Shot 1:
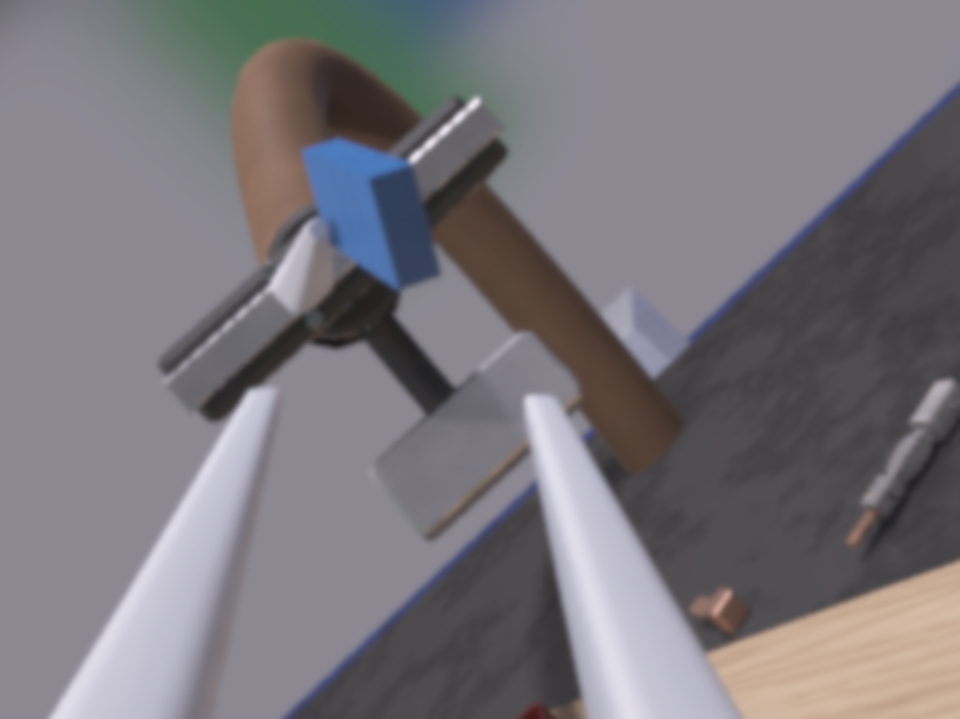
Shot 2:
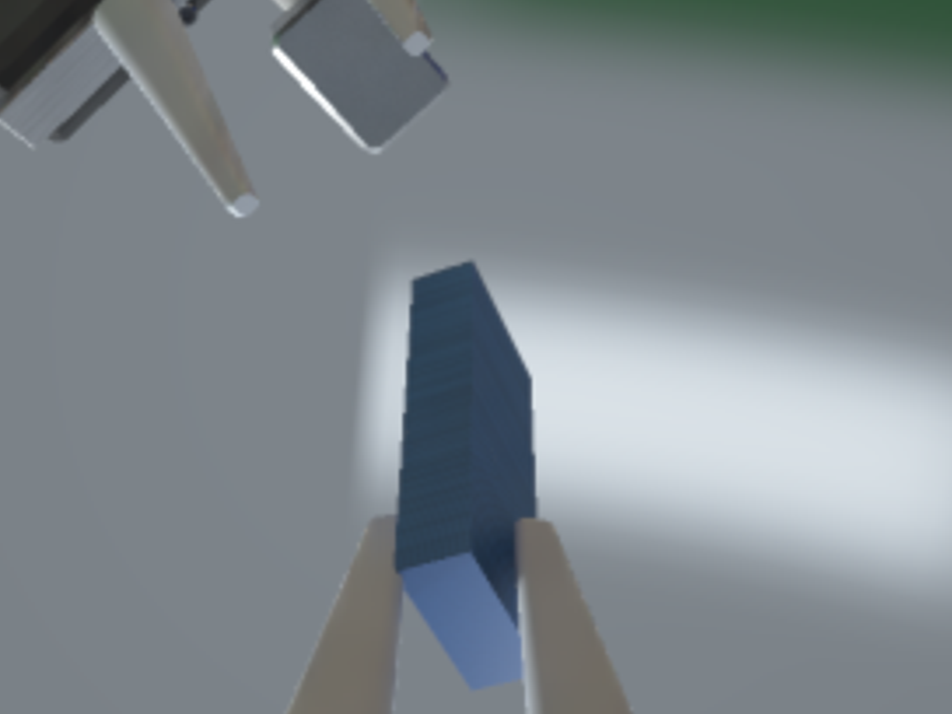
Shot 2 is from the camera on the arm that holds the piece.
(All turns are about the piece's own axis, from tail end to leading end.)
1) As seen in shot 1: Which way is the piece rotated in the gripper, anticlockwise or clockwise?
Clockwise
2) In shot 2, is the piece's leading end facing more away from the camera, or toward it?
Away
